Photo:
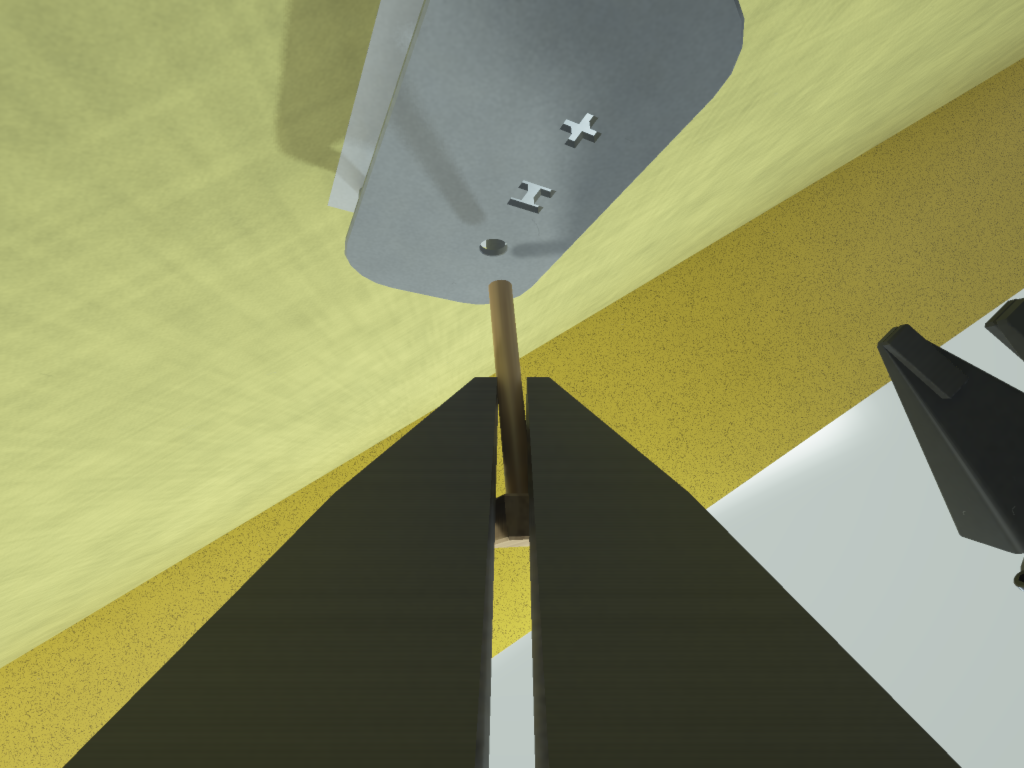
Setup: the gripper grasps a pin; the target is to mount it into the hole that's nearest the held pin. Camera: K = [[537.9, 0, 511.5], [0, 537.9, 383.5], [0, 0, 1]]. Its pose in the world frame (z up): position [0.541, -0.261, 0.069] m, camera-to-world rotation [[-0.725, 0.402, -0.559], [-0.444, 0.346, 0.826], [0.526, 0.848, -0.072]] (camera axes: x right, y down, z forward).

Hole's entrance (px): [493, 247]
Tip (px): [500, 286]
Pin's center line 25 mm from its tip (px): [510, 398]
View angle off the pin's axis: 58 deg
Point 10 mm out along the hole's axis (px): [494, 289]
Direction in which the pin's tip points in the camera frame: [-0.09, -0.93, 0.37]
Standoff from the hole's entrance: 8 mm
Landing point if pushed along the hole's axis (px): [499, 253]
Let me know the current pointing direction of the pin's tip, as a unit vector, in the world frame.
[-0.51, 0.02, -0.86]
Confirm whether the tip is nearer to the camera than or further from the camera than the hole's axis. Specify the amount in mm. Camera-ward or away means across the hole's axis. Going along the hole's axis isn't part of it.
2 mm further
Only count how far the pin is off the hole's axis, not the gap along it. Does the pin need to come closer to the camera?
Yes.
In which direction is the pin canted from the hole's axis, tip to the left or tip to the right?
Left
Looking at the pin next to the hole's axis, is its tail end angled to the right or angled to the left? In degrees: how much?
3 deg right
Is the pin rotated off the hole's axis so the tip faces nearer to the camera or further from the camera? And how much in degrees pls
0 deg
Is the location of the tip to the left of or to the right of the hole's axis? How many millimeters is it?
1 mm right
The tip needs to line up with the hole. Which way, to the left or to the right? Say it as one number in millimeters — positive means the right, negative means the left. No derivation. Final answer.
-1
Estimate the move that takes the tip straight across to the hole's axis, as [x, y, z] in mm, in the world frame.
[1.6, -1.4, -1.1]
